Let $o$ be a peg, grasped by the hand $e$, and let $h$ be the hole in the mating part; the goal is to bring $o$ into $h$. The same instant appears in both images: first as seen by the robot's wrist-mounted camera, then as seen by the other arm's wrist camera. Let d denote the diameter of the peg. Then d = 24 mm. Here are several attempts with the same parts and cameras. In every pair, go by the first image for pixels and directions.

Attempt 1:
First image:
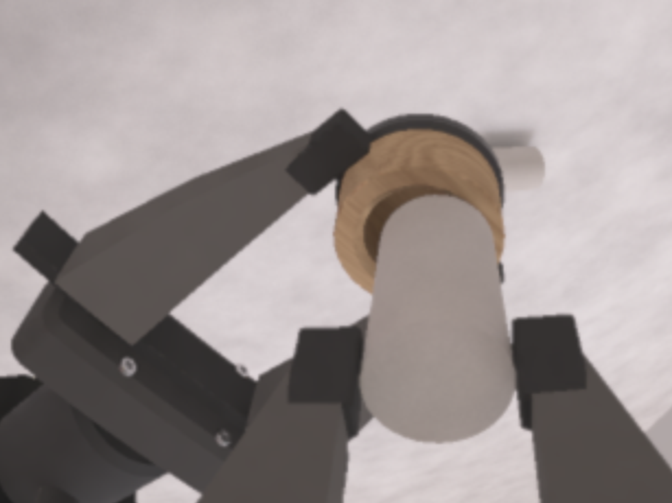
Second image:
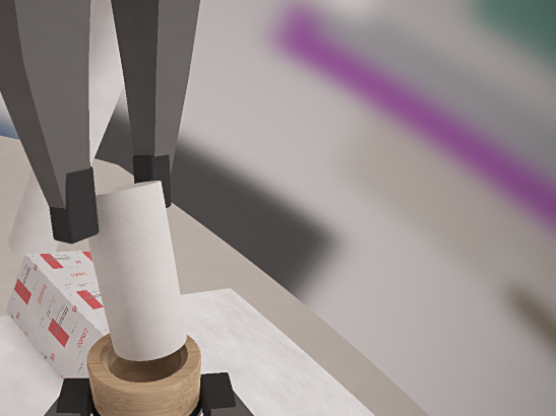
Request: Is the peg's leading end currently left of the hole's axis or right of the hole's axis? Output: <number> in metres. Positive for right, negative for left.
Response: 0.0038
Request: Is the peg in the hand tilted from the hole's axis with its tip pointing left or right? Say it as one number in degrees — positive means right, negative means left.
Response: 0

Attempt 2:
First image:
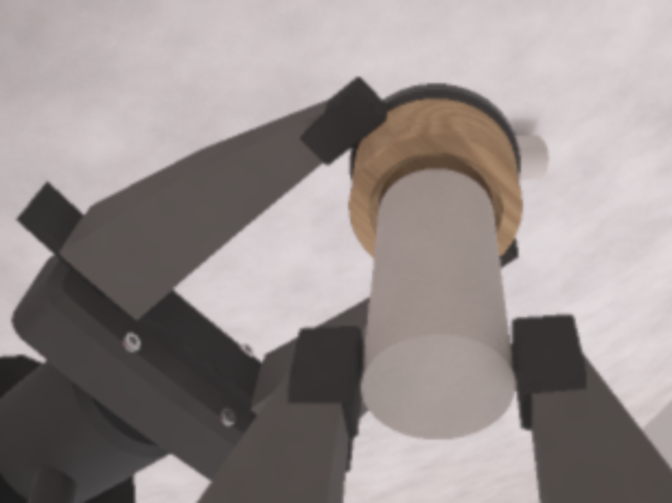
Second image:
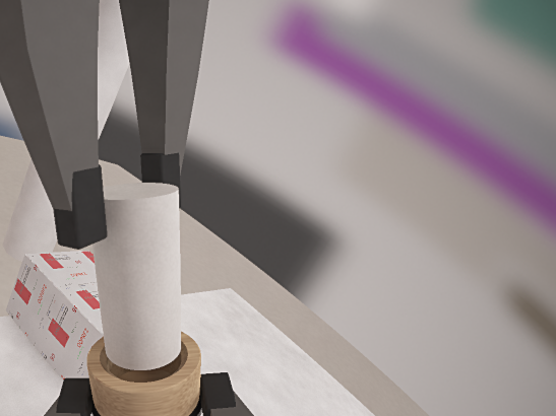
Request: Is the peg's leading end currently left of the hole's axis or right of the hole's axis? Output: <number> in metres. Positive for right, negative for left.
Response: 0.0000
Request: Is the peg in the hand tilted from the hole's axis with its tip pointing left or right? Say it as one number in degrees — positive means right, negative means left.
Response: 0

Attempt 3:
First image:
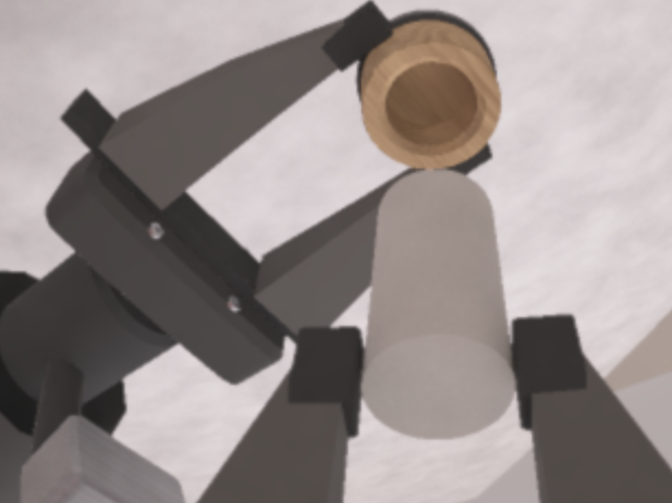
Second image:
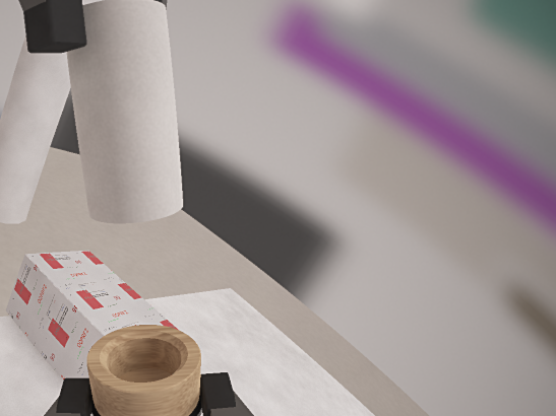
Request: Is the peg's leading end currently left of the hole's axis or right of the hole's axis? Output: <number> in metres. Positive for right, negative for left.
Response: -0.0035
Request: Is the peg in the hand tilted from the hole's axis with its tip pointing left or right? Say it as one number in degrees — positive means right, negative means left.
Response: 4

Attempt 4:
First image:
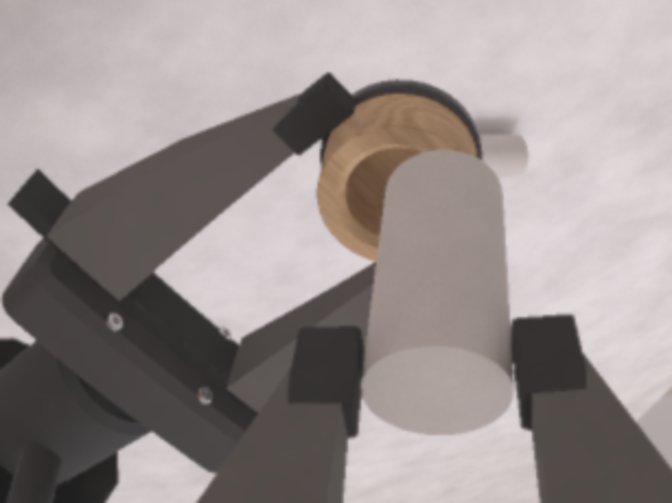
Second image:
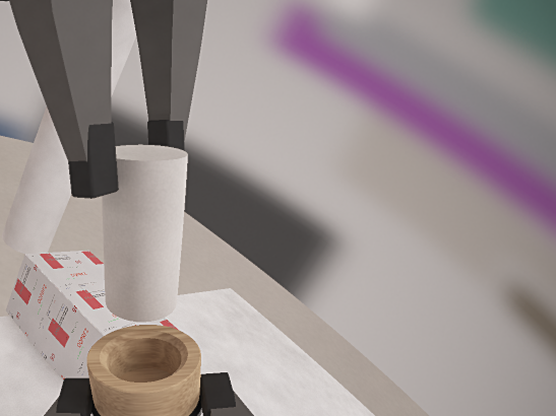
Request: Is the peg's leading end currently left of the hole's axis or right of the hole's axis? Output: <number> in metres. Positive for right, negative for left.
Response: 0.0097
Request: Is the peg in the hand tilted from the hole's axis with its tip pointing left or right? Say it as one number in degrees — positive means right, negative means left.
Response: 2

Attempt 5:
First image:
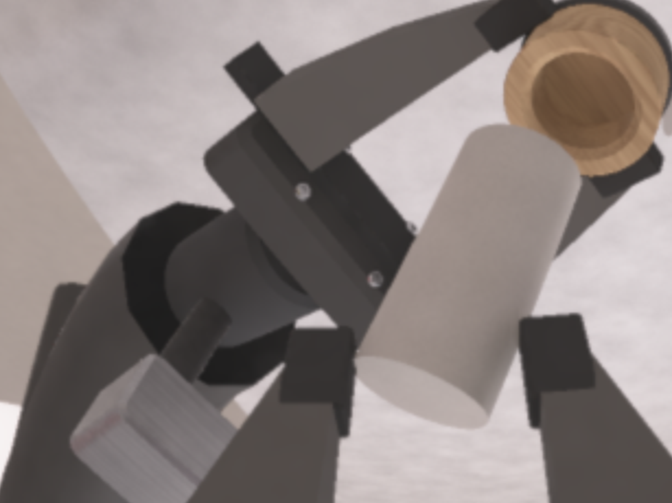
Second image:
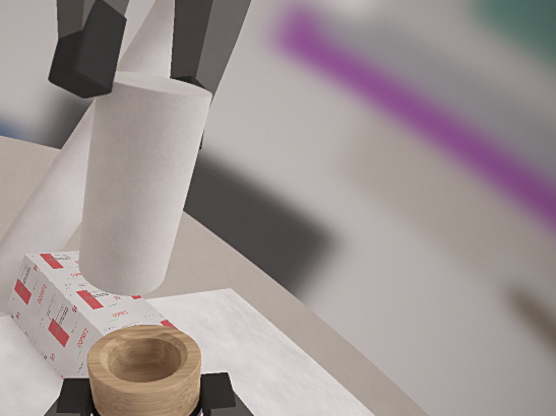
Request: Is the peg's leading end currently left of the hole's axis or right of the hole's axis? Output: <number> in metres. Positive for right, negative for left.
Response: -0.0051
